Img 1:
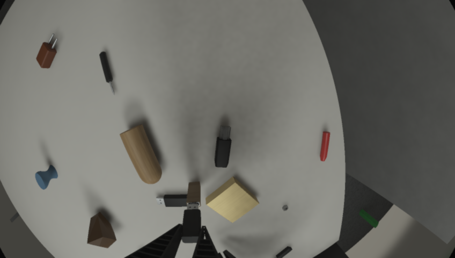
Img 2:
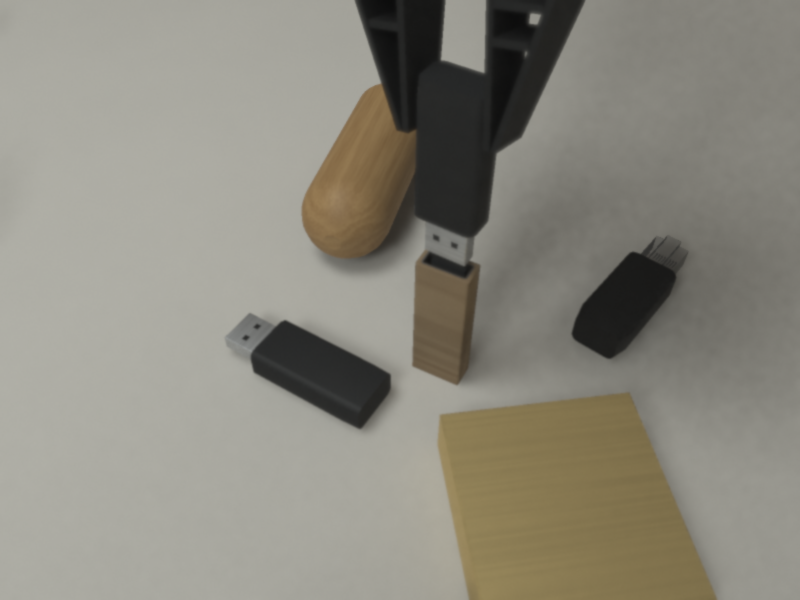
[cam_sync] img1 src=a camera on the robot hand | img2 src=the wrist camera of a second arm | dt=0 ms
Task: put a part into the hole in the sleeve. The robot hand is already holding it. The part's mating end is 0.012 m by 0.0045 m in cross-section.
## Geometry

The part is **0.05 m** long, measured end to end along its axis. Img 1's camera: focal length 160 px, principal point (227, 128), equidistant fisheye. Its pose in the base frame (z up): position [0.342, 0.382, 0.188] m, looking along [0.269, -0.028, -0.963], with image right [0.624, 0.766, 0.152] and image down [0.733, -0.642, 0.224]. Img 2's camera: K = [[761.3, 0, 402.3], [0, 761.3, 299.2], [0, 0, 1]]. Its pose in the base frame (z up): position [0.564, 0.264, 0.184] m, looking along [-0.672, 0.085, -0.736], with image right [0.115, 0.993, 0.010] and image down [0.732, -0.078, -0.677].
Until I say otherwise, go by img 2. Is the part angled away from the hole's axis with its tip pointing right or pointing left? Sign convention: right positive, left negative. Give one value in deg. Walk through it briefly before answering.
Tip at (448, 253)
50 mm back along its center line: (461, 80)
If it were straight, that would be at (461, 81)
The difference has a component of 0.3 px left
At about 4.74 px/mm, that's 0.3 / 4.74 = 0.1 mm
Its back end leans asin(0.1 / 50) = 0° that way
Answer: 0
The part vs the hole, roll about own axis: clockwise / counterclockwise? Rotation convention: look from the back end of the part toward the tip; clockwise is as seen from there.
Clockwise
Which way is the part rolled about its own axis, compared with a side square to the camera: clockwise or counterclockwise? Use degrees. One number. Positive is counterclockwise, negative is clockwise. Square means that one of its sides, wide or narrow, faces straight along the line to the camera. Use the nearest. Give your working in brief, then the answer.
Across its tip, its midline runs from (428, 244) to (468, 261)
Square to the camera, that would run from (425, 251) to (471, 254)
So it's rolled about 27° clockwise
Answer: -27
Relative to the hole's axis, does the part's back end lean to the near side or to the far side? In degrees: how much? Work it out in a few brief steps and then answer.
Tip at (448, 253)
50 mm back along its center line: (461, 80)
If it were straight, that would be at (461, 81)
The difference has a component of 1.8 px to the far side
At about 2.55 px/mm, that's 1.8 / 2.55 = 0.7 mm
Its back end leans asin(0.7 / 50) = 1° that way, so its tip points to the near side
Answer: Far side, 1 degree
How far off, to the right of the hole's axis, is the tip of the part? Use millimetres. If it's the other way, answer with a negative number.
-0.1
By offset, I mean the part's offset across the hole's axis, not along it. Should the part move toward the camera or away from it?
toward
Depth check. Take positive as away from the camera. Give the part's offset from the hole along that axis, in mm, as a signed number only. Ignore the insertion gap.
+1.2
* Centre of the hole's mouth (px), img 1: (193, 204)
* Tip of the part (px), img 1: (192, 205)
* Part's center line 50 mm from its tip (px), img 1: (191, 239)
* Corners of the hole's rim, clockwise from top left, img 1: (187, 203), (198, 202), (199, 205), (188, 206)
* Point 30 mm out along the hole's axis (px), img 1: (193, 223)
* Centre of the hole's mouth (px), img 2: (447, 264)
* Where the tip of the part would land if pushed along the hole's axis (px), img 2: (447, 261)
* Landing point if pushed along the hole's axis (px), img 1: (193, 203)
